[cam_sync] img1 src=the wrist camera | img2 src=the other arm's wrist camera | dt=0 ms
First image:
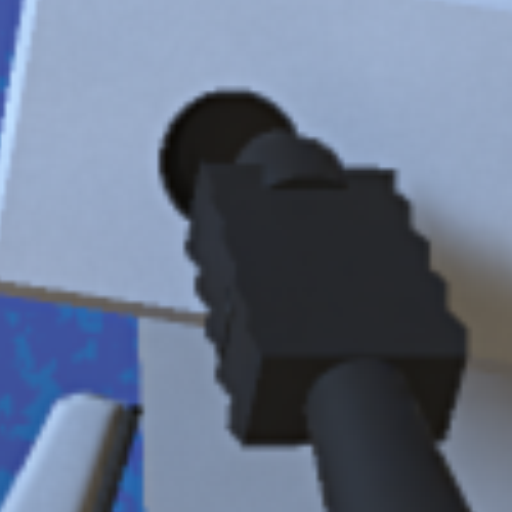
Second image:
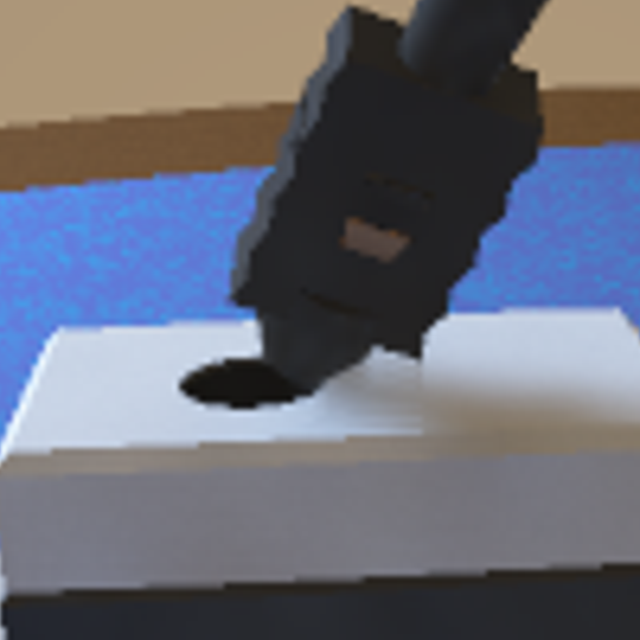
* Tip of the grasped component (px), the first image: (275, 163)
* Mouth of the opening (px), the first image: (231, 161)
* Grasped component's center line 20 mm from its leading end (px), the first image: (326, 312)
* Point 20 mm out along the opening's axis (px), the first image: (189, 192)
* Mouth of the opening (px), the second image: (252, 381)
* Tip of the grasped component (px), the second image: (298, 355)
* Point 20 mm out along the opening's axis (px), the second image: (242, 140)
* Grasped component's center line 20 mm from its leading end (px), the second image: (391, 170)
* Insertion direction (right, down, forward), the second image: [0.00, 0.92, 0.39]
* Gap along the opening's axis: 2 mm
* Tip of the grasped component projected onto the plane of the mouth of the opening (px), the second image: (299, 376)
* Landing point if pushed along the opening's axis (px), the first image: (278, 161)
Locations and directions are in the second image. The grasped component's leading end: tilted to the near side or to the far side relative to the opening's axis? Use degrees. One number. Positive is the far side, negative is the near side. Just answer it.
+25
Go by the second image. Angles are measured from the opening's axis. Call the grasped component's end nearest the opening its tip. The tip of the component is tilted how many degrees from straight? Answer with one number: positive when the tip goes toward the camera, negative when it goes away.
-25°
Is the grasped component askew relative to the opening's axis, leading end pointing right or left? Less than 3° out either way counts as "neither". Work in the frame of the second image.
Left
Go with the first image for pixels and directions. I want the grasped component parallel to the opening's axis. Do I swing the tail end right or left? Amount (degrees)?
17° left
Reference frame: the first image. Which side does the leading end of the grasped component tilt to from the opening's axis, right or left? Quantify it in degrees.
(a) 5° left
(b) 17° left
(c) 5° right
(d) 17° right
b
